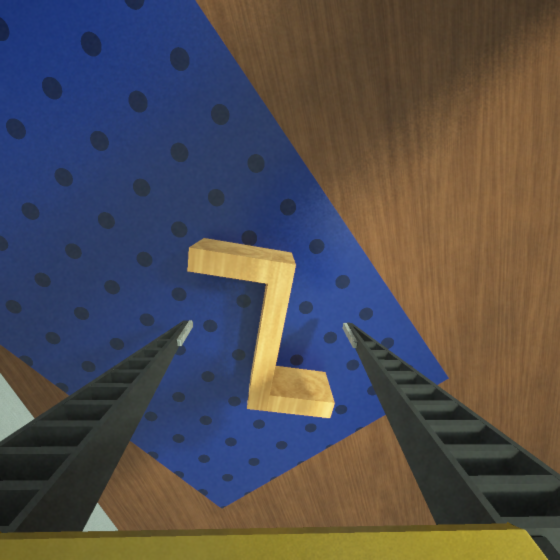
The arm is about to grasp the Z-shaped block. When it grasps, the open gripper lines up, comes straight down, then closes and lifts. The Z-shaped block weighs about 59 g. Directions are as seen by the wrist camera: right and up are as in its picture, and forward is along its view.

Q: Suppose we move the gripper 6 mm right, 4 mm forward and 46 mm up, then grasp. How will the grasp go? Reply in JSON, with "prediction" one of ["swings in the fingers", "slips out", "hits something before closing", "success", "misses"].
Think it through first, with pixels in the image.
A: Open fingertips: (205, 249) and (351, 253)
Their height above the table: 17 mm
Way in: a finger hits the Z-shaped block at (194, 252).
Answer: {"prediction": "hits something before closing"}

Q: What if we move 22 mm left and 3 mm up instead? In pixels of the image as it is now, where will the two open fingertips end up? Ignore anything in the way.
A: (158, 318) and (308, 320)

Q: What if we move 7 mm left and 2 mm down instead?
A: (181, 327) and (331, 329)

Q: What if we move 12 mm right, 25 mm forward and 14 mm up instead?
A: (221, 298) and (350, 300)

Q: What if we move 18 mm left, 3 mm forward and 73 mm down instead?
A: (166, 437) and (313, 436)

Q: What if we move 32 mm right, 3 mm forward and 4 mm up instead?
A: (245, 315) and (391, 317)

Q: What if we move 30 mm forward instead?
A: (207, 316) and (332, 318)

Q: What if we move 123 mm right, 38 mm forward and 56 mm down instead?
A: (368, 387) and (486, 387)

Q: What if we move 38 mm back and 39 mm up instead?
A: (165, 253) and (361, 258)
